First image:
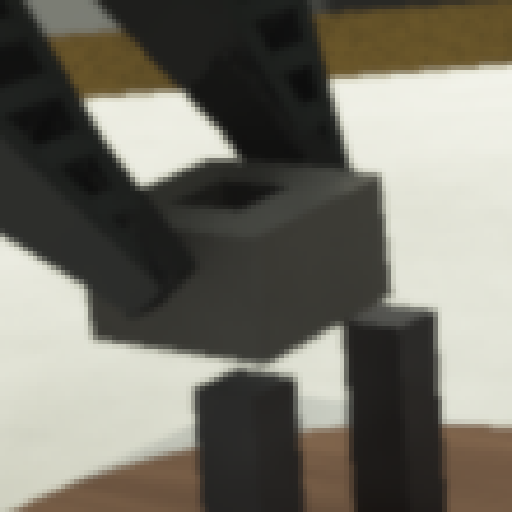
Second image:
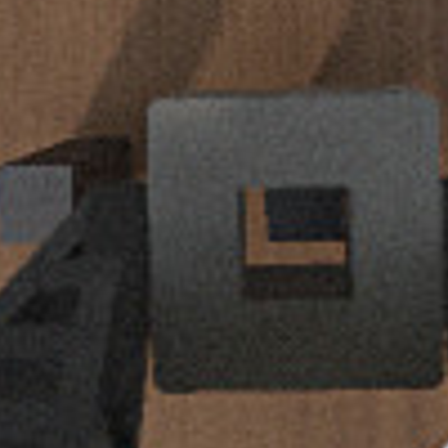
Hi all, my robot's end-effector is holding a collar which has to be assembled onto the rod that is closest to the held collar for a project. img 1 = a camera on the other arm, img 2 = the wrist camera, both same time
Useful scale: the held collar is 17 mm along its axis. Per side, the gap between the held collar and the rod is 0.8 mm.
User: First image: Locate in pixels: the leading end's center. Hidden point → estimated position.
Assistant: (243, 317)
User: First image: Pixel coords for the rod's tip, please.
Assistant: (244, 382)
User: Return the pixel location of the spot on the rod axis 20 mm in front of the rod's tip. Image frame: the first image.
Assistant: (234, 236)
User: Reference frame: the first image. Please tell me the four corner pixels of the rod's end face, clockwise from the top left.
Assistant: (192, 387), (237, 367), (296, 376), (252, 397)
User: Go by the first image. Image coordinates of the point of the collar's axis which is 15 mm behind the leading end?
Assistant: (231, 209)
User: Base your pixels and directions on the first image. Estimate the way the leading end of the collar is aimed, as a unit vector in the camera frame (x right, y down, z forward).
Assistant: [0.09, 0.96, 0.26]
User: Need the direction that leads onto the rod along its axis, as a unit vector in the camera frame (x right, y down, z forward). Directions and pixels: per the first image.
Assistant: [0.05, 0.98, 0.21]
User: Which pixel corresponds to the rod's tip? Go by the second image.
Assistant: (304, 202)
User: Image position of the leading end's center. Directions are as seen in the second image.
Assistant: (294, 214)
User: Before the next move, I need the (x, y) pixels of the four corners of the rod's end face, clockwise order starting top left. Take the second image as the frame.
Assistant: (264, 163), (342, 162), (344, 241), (266, 242)
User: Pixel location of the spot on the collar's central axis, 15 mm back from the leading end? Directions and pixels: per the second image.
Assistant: (295, 239)
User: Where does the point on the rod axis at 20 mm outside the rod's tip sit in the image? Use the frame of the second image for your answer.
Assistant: (295, 233)
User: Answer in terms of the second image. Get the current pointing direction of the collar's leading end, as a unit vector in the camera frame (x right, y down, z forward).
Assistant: [0.02, 0.03, 1.00]
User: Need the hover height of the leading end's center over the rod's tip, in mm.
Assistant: 8.8 mm
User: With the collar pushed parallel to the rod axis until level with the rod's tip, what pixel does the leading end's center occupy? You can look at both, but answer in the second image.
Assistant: (298, 202)
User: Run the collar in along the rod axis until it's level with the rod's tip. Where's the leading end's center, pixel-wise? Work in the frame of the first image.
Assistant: (248, 380)
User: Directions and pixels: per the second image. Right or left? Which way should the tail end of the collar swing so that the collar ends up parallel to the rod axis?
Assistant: Left
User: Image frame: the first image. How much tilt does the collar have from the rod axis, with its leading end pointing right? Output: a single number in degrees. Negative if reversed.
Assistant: 2.1
